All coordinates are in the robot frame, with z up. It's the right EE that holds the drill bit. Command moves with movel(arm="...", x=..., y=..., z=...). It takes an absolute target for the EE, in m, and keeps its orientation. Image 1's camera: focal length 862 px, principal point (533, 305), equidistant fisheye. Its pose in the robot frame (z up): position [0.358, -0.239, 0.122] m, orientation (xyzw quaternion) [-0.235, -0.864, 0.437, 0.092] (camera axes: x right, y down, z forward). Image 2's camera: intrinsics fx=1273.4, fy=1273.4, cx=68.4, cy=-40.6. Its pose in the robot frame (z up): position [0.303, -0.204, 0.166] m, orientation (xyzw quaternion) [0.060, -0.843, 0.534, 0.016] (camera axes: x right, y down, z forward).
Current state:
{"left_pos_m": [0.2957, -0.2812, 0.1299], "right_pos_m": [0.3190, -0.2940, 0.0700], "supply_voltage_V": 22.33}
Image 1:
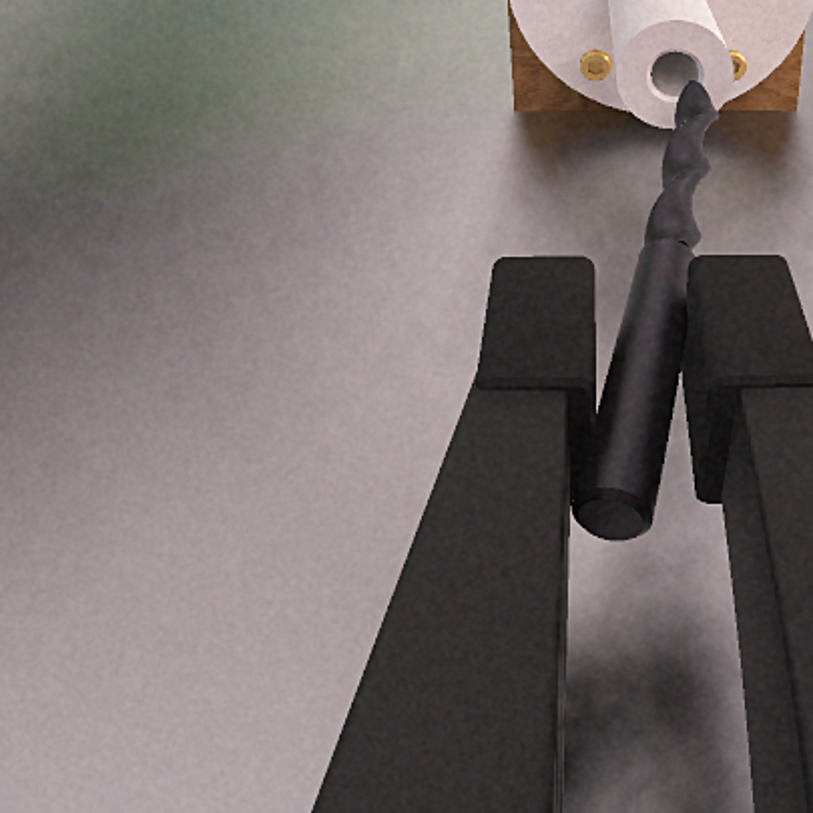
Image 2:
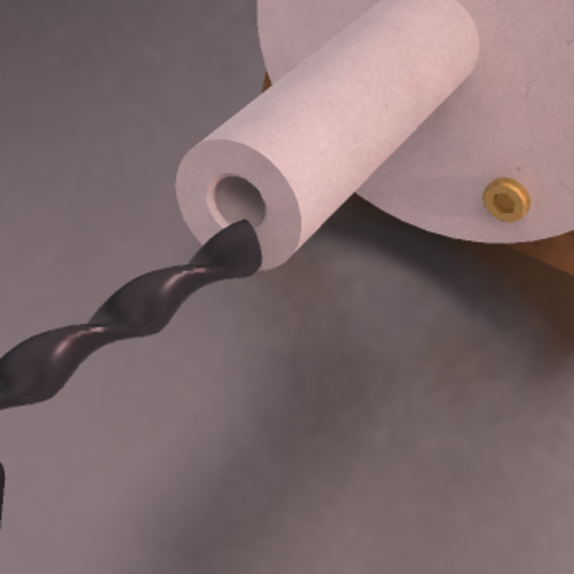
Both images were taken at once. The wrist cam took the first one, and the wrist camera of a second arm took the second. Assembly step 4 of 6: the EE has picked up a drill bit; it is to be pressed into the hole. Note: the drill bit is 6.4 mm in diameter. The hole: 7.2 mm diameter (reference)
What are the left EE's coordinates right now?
[0.2957, -0.2812, 0.1299]
